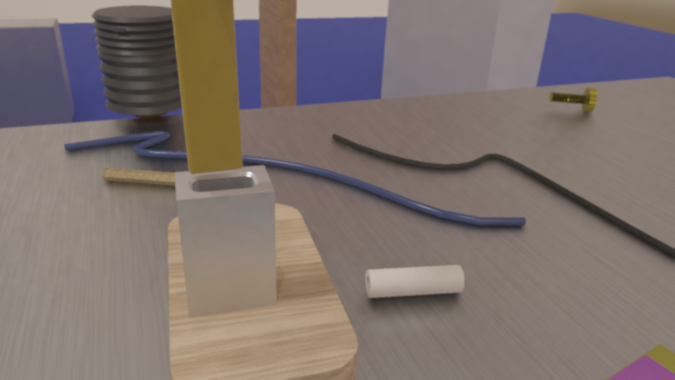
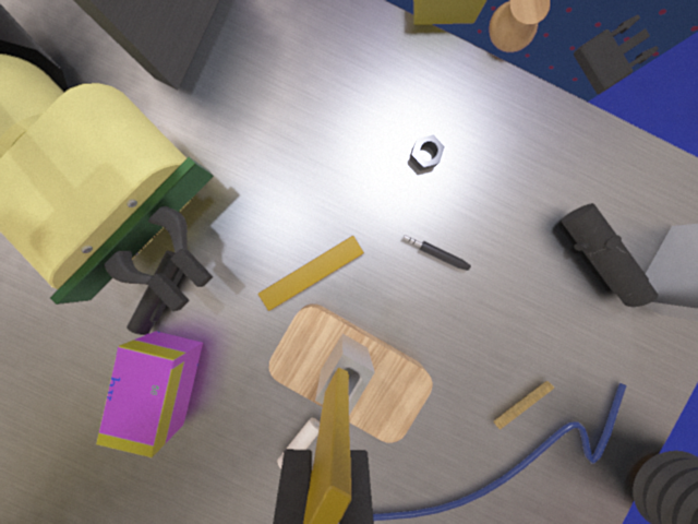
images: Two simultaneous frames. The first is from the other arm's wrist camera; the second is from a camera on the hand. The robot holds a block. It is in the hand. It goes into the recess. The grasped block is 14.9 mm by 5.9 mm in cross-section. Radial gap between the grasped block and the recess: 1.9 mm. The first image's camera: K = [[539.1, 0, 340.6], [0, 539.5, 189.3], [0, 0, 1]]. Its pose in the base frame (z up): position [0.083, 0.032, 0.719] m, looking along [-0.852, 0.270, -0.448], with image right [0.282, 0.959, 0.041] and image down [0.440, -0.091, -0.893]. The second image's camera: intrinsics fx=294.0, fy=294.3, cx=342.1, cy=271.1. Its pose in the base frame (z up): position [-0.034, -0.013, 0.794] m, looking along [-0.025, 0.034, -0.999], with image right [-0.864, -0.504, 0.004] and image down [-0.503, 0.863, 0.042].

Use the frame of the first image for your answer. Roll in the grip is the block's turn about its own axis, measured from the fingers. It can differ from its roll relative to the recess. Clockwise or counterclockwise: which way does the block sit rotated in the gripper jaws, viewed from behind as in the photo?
Clockwise
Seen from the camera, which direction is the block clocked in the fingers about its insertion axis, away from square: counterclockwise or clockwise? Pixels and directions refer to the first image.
clockwise
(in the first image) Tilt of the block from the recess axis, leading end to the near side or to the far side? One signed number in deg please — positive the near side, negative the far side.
-1
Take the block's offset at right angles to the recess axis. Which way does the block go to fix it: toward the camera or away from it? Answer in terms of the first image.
Away from the camera, 7 mm.
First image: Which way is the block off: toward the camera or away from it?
Toward the camera, 7 mm.
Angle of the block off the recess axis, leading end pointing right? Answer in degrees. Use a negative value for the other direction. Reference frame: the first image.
1
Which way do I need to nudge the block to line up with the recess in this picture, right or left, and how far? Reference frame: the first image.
Right, 2 mm
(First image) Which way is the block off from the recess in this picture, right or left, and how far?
Left, 2 mm
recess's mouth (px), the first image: (223, 181)
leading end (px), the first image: (215, 167)
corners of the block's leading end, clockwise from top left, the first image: (189, 166), (238, 161), (241, 168), (191, 174)
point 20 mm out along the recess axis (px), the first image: (219, 119)
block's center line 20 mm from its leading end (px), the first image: (210, 101)
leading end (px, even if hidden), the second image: (336, 382)
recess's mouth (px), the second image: (345, 386)
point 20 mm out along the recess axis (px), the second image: (345, 405)
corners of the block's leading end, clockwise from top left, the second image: (338, 367), (347, 372), (334, 397), (325, 392)
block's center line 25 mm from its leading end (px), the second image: (334, 407)
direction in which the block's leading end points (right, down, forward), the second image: [0.01, -0.02, 1.00]
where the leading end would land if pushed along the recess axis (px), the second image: (336, 376)
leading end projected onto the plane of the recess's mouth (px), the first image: (217, 191)
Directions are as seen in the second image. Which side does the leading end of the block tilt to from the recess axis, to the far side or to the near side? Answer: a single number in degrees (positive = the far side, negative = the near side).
1
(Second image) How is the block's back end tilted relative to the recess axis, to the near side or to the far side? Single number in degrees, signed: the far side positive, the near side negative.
-1
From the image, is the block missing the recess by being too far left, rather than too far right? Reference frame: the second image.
Yes
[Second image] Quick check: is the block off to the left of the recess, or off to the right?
It's off to the left.
